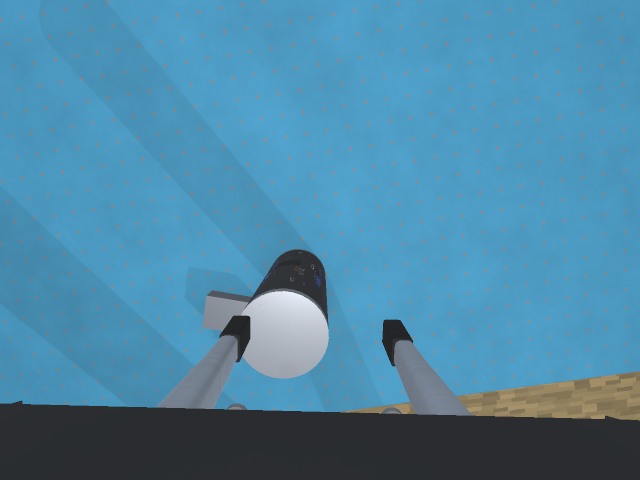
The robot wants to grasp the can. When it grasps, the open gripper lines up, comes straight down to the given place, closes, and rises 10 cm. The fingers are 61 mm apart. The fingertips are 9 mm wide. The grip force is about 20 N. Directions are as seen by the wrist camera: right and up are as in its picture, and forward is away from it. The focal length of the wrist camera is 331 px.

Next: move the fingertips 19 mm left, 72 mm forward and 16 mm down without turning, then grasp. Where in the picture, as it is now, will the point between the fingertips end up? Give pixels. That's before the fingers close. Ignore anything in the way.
(290, 324)

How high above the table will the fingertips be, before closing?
99 mm

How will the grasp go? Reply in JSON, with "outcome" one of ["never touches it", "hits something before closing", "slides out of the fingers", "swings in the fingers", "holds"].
{"outcome": "holds"}

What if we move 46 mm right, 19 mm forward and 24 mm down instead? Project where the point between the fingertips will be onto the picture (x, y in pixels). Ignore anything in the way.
(405, 365)

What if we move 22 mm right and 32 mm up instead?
(364, 259)

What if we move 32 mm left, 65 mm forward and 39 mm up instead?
(268, 244)

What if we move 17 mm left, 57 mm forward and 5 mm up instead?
(290, 297)

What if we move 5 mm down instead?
(316, 341)

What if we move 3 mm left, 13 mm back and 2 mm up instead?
(310, 332)

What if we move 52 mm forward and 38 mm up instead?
(317, 245)

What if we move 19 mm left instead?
(275, 329)
